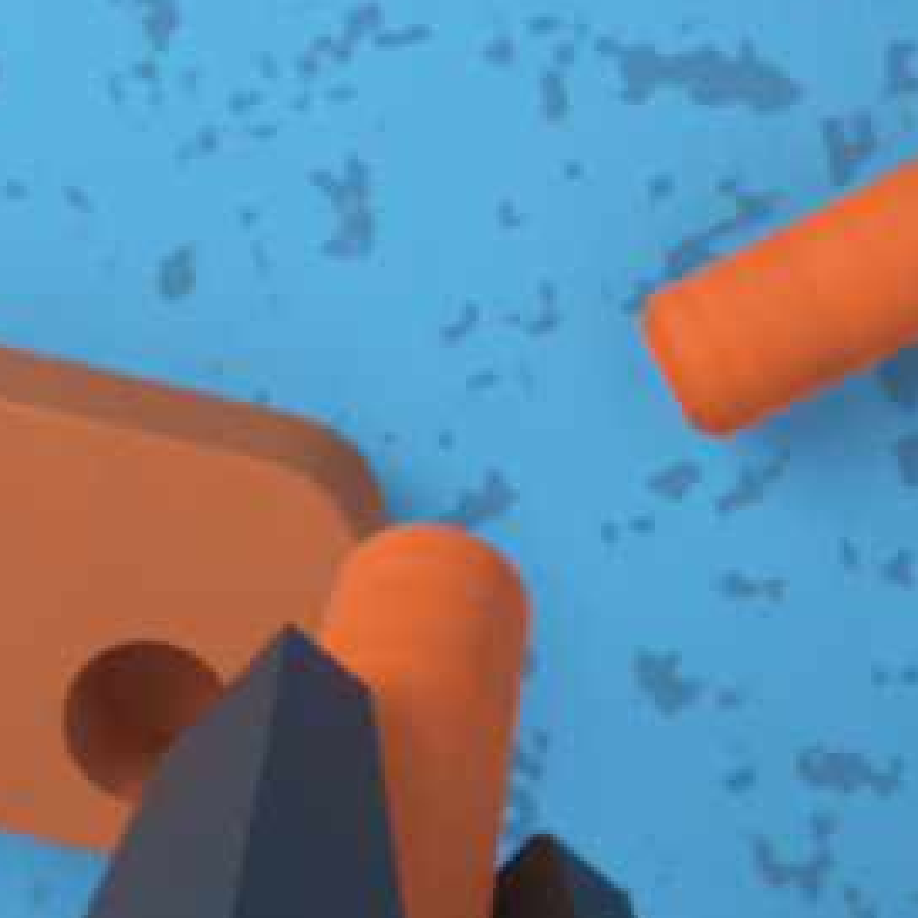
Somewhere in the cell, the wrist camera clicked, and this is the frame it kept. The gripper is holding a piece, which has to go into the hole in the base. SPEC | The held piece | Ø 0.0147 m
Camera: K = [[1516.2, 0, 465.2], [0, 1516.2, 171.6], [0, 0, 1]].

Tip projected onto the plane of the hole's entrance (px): [448, 500]
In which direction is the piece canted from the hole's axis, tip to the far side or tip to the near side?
Near side
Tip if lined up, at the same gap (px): [87, 848]
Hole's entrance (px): [149, 723]
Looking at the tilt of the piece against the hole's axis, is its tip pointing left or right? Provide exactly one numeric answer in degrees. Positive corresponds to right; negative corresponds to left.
0
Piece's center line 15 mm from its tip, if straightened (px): [423, 682]
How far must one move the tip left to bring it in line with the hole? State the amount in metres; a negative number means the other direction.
0.0187
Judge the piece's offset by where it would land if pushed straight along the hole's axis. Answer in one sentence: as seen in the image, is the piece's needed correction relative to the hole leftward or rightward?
Its needed correction is leftward.
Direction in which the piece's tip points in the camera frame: [0.13, -0.37, 0.92]
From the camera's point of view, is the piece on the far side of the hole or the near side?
The near side
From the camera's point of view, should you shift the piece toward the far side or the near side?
The far side
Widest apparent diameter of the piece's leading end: 140 px
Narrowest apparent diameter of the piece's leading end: 114 px
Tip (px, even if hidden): [436, 590]
